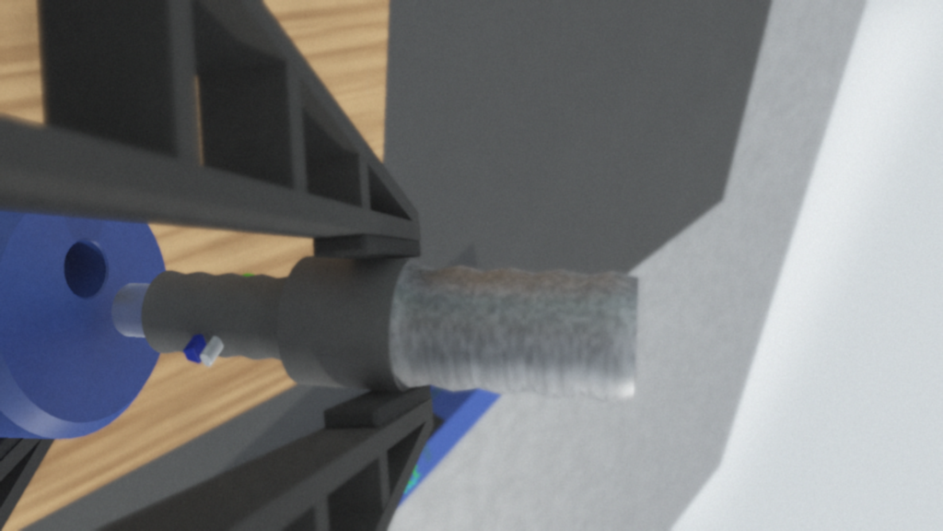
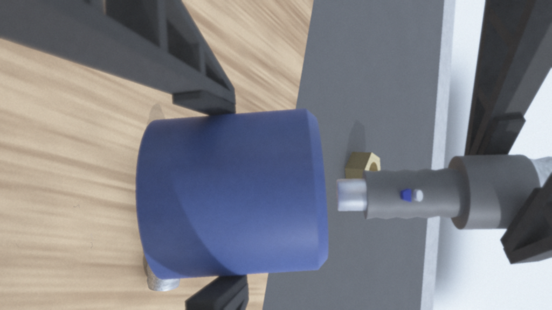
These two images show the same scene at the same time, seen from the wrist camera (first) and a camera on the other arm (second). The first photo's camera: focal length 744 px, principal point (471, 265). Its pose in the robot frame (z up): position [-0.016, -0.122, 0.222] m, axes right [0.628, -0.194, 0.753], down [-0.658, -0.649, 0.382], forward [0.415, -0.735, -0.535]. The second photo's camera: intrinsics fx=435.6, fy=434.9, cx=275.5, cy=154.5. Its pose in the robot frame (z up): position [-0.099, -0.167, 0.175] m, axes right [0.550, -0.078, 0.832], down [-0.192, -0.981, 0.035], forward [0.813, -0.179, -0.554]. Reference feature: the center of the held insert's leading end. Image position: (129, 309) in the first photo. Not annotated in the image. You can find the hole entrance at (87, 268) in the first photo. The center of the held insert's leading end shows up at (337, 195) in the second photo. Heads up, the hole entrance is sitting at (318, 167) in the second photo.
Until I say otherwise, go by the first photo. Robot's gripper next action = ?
Tilt the held insert's tail end 4° up in the image, pivoting on its tip. Shift the held insert 6.0 mm up in the image and 3.7 mm toward the camera. Then slide it straight in.
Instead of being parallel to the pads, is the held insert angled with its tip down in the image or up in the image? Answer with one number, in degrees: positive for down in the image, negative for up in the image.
-6
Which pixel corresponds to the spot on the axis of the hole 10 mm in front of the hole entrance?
(148, 267)
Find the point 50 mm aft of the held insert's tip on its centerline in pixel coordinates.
(459, 328)
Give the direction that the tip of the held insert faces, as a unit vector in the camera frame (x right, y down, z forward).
[-0.97, -0.03, 0.24]
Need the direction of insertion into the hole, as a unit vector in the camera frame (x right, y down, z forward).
[-0.97, 0.03, 0.23]
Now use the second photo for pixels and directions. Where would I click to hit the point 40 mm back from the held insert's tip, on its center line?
(506, 191)
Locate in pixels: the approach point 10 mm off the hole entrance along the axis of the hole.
(359, 164)
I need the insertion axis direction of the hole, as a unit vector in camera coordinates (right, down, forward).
[-1.00, 0.07, 0.03]
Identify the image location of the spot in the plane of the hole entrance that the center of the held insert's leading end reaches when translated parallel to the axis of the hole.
(320, 196)
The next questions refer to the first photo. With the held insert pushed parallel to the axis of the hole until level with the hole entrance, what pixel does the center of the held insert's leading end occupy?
(106, 309)
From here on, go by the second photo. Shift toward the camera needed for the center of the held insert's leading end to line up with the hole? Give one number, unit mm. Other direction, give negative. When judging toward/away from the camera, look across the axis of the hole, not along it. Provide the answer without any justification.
-0.6
